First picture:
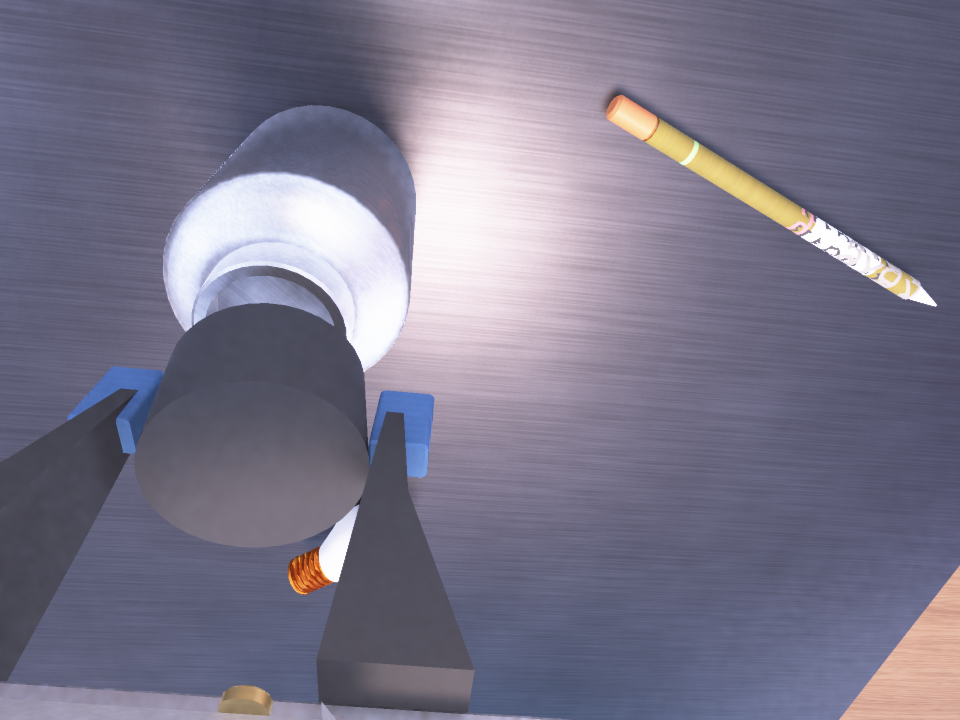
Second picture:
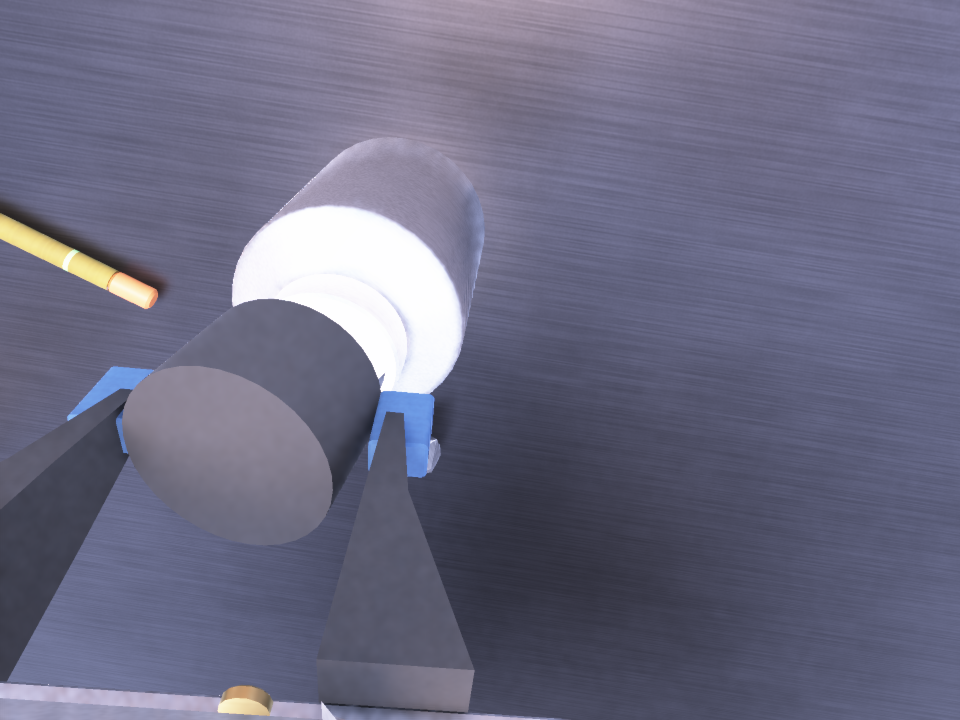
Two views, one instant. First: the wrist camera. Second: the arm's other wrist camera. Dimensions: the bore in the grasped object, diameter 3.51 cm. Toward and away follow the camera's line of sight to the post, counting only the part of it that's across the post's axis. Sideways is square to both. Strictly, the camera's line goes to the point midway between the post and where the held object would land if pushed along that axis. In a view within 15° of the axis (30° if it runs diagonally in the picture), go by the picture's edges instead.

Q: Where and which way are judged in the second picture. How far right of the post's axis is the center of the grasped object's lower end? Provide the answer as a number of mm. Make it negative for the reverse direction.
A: -3.6

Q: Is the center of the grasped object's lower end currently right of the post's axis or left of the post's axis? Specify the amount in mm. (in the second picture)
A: 3.6 mm left

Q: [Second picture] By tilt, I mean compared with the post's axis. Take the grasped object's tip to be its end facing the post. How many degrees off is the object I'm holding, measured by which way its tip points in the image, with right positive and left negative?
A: 6°

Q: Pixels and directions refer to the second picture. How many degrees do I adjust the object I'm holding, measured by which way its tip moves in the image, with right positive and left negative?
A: -6°

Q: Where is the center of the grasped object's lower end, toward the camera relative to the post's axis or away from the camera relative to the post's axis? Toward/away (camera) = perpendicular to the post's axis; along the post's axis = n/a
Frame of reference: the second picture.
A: Toward

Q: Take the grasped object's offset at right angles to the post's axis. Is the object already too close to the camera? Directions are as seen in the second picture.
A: Yes
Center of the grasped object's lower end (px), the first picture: [269, 384]
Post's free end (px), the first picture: [271, 333]
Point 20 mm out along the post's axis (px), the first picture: [249, 386]
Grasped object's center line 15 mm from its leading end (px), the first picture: [262, 432]
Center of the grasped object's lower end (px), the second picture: [292, 383]
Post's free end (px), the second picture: [324, 362]
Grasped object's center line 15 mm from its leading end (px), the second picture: [256, 427]
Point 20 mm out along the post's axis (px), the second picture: [295, 415]
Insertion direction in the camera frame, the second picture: [0.08, -0.52, 0.85]
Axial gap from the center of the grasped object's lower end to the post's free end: 14.3 mm
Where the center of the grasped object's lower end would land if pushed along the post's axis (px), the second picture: [313, 347]
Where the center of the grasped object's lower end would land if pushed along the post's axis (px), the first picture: [283, 347]
